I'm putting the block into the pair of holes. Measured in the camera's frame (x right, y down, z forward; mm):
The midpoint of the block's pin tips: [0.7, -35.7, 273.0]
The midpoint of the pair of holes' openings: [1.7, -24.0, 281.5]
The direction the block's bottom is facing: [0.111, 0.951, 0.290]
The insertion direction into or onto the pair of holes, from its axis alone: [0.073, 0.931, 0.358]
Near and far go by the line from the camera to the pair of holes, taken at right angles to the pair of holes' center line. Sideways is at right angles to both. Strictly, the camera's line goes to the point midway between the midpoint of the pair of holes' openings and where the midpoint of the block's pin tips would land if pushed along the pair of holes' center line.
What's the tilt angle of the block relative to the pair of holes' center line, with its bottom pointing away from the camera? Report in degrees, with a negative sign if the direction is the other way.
-4
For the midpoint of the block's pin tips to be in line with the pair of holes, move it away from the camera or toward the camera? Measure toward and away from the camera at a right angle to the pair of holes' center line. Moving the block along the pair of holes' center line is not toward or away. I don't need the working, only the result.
away
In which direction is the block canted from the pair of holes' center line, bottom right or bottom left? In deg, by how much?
right, 2°
